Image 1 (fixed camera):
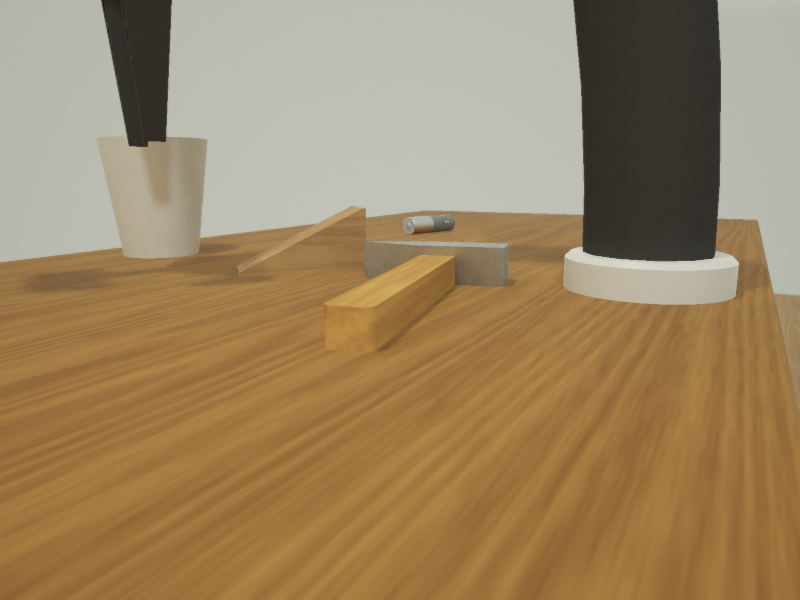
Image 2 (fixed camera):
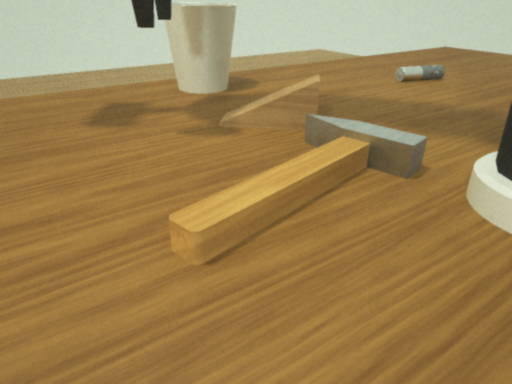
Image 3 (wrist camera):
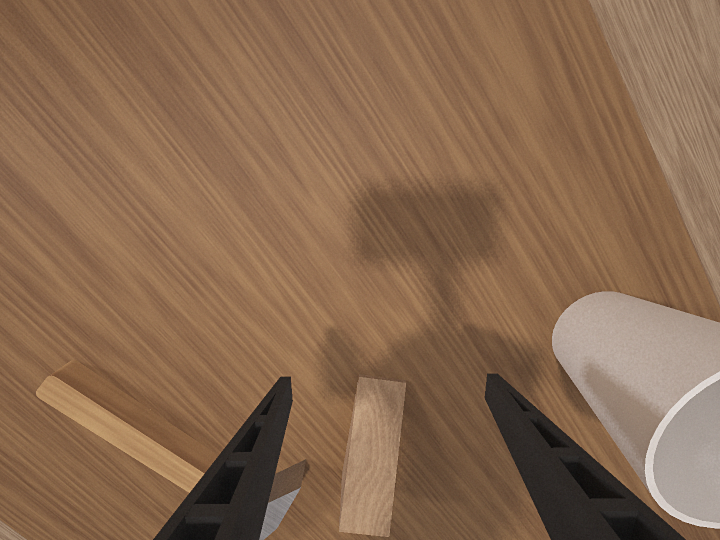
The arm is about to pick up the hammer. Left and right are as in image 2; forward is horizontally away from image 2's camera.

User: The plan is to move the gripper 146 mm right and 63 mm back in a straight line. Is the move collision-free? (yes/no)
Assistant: yes
